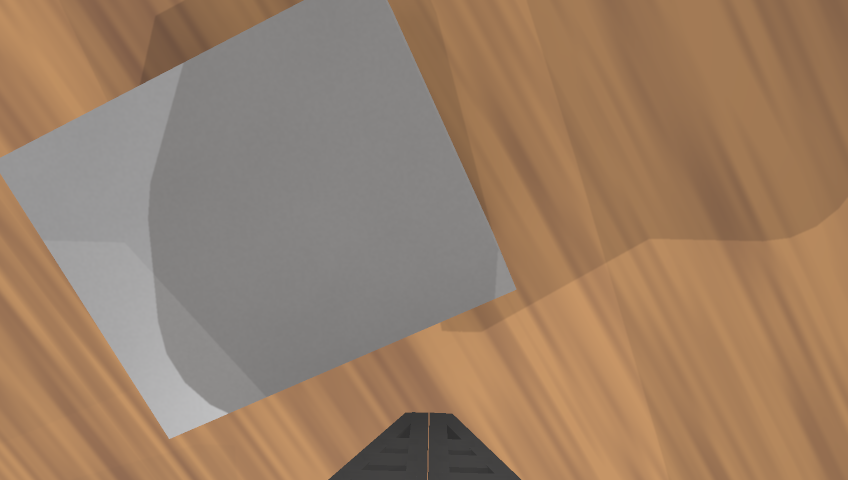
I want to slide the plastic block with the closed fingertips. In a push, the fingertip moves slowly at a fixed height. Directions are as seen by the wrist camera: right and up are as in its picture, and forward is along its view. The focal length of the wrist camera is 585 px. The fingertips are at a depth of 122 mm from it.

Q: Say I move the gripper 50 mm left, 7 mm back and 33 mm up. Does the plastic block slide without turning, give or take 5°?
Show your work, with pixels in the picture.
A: The push goes from (428, 433) to (170, 276).
In the picture, it goes mostly left.
The center of mass is at (290, 203). Projected to the push's height, it's at (282, 209).
The push's line passes below the center of mass.
Pushing left, below the center of mass, turns it clockwise.
Answer: No
